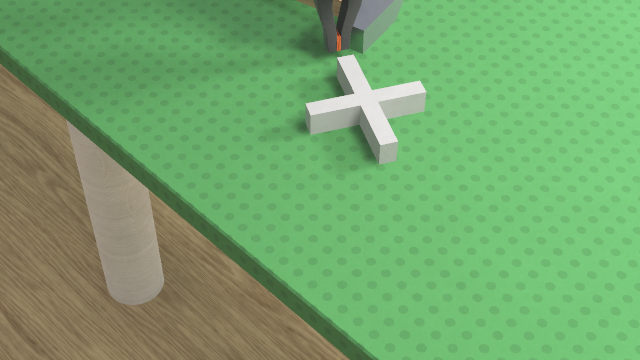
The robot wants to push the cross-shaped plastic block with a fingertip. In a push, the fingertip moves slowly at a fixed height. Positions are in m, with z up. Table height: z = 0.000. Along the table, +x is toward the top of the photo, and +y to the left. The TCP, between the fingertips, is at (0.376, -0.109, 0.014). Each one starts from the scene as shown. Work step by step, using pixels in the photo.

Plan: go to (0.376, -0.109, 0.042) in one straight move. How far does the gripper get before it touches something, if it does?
Path of the gripper's tip: (336, 46) to (336, 23)
Height above the table: 0.014 m to 0.042 m
Nothing is in the way.
Answer: All the way

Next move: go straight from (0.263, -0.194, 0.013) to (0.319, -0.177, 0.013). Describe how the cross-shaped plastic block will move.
Center of mass: (365, 107)
Path: (429, 125) to (406, 85)
Looking along the push, its line passes 0.048 m right of the center of mass.
Pushing on the right turns it counterclockwise.
Answer: It slides, and turns counterclockwise by about 30° (seen from above).
